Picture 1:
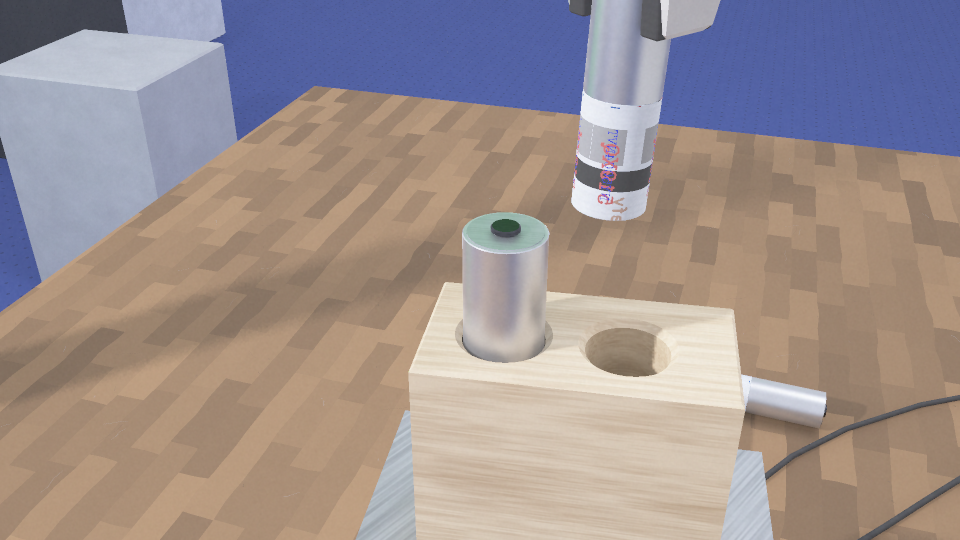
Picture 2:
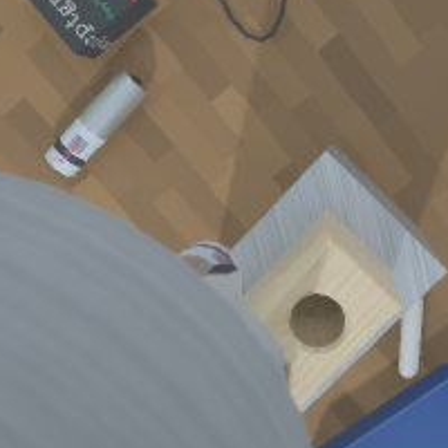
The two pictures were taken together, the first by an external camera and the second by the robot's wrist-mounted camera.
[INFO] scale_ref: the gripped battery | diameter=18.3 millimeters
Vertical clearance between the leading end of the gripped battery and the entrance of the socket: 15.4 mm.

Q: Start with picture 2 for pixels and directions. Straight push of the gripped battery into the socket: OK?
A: Not yet. Swing the gripped battery's tail end 2 deg down in the image, pivoting on its tip. Move the gripped battery 32 mm right and 21 mm down in the image. Then push it straight in.
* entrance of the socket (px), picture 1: (628, 346)
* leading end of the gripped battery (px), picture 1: (608, 205)
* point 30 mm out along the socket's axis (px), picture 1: (640, 225)
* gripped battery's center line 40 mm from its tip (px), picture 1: (628, 45)
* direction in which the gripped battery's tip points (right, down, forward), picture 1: [-0.04, 0.87, 0.50]
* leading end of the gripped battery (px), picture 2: (209, 270)
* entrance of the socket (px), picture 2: (317, 322)
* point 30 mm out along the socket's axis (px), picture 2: (313, 350)
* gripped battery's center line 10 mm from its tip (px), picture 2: (203, 276)
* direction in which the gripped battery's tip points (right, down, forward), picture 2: [-0.03, -0.19, 0.98]
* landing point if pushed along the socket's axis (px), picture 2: (218, 261)
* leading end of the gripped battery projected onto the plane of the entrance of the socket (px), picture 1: (603, 259)
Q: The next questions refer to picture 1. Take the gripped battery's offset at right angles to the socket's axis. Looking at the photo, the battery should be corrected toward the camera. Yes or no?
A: Yes
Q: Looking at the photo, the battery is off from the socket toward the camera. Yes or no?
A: No
